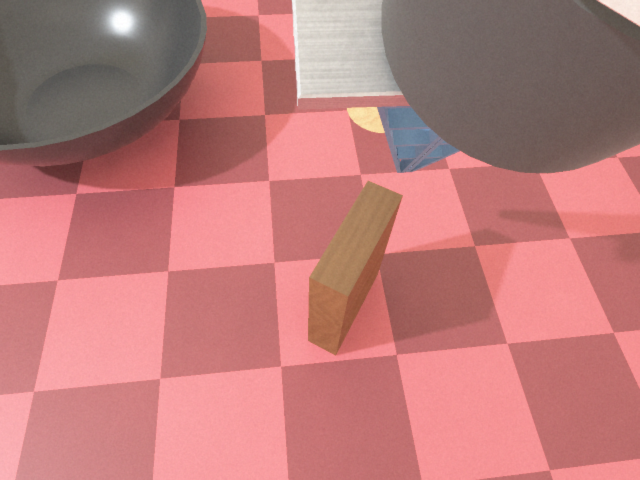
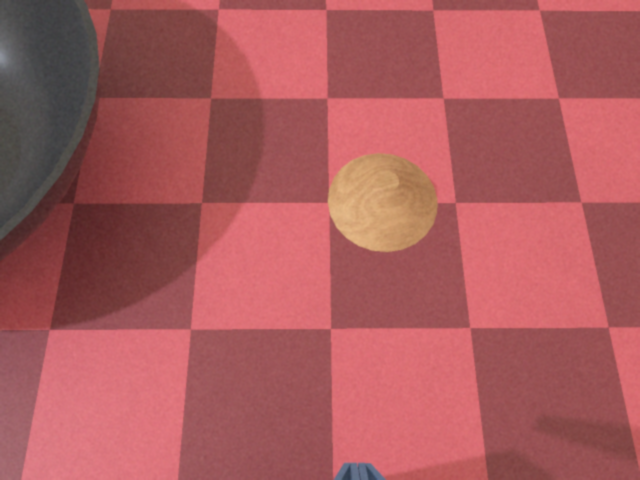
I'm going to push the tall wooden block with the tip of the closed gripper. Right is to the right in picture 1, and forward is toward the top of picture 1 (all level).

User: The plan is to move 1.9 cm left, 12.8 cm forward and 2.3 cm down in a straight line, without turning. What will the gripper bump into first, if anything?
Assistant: Nothing
